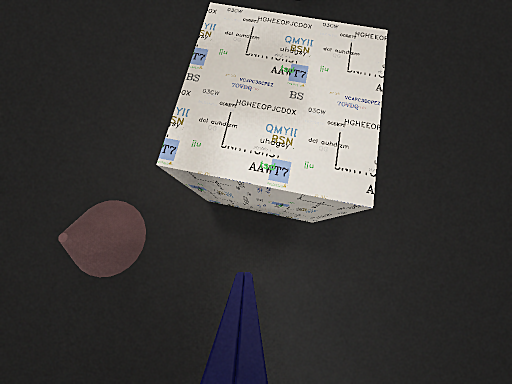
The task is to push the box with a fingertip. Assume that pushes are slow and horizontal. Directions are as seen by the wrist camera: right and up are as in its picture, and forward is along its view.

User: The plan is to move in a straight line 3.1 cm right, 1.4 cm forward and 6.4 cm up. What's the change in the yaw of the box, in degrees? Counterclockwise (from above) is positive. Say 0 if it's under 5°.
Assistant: 15

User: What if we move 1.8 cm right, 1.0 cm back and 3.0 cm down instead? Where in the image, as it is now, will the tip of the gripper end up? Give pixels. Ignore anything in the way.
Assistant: (279, 345)

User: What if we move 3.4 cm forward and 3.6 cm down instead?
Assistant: (247, 305)
